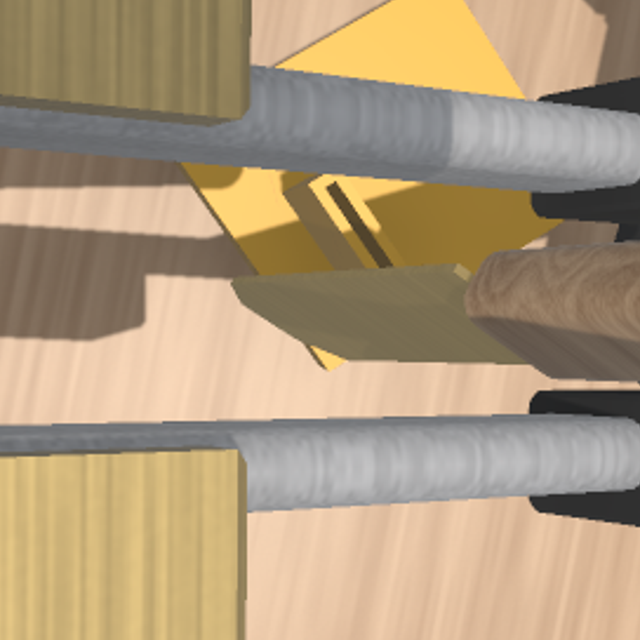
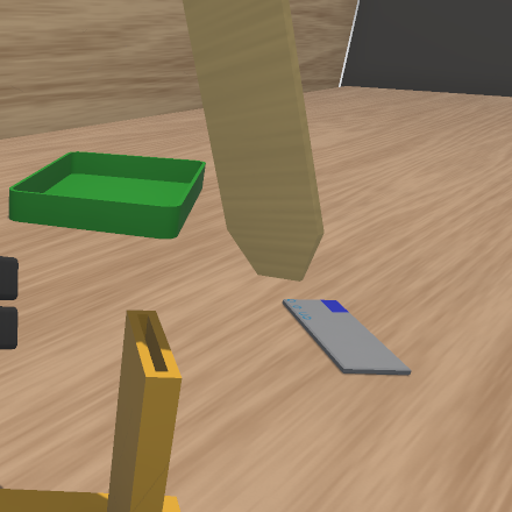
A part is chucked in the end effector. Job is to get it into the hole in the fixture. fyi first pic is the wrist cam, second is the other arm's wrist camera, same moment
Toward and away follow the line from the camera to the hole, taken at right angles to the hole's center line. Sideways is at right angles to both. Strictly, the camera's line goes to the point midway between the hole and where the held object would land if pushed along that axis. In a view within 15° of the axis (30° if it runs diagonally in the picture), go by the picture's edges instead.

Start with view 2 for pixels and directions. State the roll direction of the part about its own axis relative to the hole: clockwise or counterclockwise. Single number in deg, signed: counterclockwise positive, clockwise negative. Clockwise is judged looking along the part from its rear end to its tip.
23
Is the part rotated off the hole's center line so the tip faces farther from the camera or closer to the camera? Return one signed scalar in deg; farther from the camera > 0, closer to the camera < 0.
-3
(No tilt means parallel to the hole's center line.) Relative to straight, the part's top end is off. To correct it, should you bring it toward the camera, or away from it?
toward
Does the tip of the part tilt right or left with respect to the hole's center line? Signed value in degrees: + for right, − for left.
19
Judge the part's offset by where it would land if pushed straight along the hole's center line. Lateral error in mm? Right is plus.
18.6 mm
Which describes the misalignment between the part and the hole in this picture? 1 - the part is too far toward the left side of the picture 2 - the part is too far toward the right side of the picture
2
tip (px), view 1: [269, 320]
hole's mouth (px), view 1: [369, 241]
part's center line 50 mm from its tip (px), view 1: [431, 317]
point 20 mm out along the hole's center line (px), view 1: [386, 241]
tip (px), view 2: [279, 277]
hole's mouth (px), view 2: [151, 340]
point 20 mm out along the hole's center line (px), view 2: [164, 229]
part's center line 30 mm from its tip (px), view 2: [246, 92]
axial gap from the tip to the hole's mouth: 11.7 mm
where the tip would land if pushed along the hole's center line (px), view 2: [266, 340]
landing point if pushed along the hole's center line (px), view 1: [264, 317]
